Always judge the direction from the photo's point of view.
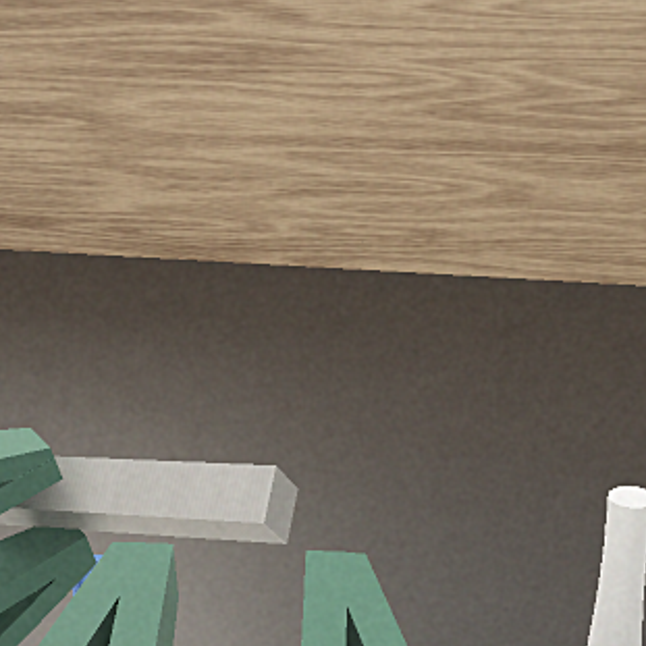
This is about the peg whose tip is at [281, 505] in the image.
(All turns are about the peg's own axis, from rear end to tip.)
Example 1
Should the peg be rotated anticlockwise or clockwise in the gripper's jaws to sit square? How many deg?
Clockwise, 32°
